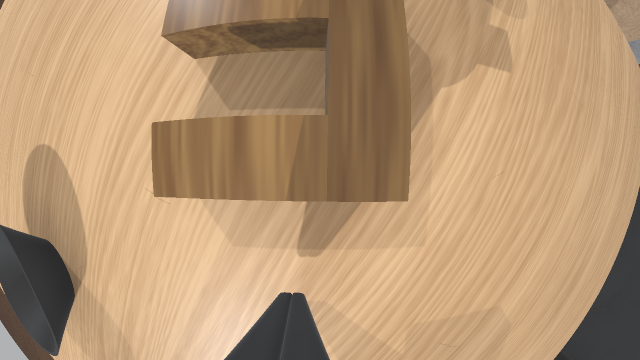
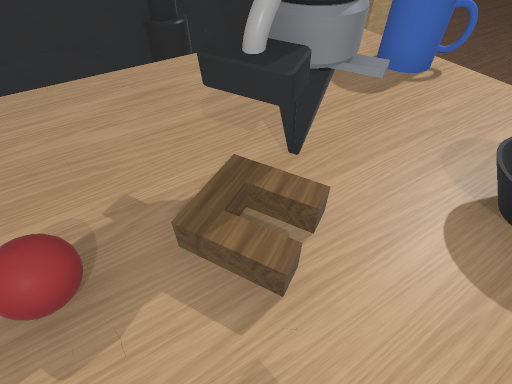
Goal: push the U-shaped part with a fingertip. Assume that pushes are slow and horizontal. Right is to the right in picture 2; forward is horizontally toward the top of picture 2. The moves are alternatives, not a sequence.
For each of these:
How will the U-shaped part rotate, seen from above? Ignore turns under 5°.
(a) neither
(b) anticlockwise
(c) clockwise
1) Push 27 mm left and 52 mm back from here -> a
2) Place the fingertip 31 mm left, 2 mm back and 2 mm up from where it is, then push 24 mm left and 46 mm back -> b
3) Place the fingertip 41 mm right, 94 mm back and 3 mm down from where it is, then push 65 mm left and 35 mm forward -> b
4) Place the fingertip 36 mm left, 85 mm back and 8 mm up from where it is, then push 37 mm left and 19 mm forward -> a
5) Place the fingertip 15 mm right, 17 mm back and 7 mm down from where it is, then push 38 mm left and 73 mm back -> c
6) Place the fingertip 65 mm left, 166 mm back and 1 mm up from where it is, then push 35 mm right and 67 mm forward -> b
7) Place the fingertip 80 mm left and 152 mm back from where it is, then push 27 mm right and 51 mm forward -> a
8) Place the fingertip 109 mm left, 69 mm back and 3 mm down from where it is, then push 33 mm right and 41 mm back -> b
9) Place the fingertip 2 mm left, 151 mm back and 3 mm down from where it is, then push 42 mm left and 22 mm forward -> c
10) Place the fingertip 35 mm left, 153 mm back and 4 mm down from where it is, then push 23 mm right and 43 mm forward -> b
